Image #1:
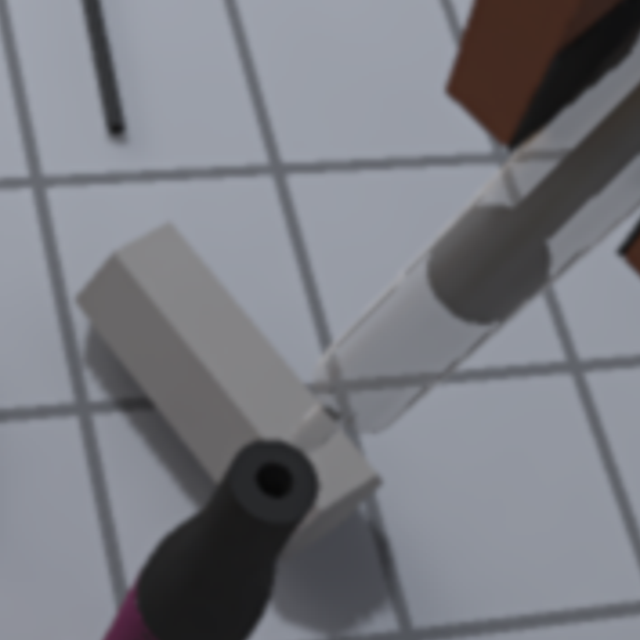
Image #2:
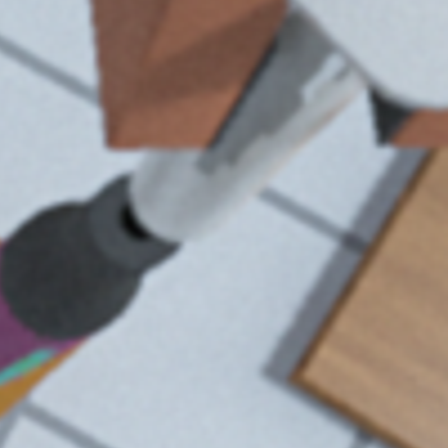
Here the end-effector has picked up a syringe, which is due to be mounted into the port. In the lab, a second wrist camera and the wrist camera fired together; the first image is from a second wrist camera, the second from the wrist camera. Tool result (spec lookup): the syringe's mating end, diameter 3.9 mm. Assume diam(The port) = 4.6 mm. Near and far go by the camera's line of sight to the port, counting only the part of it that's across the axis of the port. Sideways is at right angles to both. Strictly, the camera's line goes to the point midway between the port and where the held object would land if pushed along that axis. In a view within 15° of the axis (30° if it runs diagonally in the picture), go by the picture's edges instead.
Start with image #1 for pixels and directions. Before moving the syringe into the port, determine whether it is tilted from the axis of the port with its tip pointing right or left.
left
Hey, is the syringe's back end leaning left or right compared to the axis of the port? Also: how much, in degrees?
7° right
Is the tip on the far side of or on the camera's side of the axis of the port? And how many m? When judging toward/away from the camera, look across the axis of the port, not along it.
0.001 m to the far side
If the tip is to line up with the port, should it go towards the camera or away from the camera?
towards
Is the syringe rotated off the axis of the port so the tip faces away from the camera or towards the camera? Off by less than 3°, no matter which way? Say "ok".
ok
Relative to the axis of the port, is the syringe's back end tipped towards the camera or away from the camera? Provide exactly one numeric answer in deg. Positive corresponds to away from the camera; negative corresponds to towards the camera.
-2
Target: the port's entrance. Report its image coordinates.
[274, 480]
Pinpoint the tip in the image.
[305, 439]
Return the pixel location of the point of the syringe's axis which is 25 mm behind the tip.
[399, 349]
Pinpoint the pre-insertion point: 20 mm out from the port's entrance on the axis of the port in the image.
[326, 399]
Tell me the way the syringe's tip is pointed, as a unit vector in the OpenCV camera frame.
[-0.26, 0.40, 0.88]
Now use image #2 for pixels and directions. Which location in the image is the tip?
[162, 217]
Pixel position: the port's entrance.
[139, 219]
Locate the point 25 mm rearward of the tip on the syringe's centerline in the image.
[202, 168]
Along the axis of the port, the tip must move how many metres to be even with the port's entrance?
0.009 m
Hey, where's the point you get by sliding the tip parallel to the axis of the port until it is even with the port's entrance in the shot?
[140, 233]
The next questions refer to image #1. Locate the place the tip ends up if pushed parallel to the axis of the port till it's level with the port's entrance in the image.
[283, 473]
